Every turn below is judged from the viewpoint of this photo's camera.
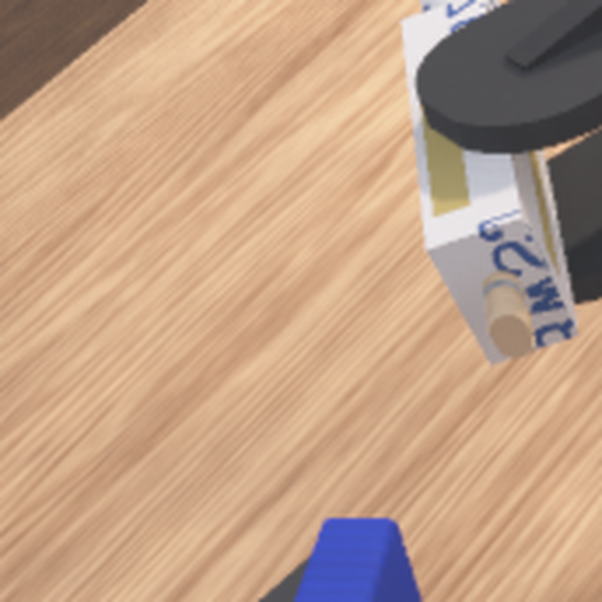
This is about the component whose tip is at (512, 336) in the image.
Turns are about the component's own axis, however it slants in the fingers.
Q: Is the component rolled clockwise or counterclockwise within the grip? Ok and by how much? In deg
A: counterclockwise, 6.9 degrees
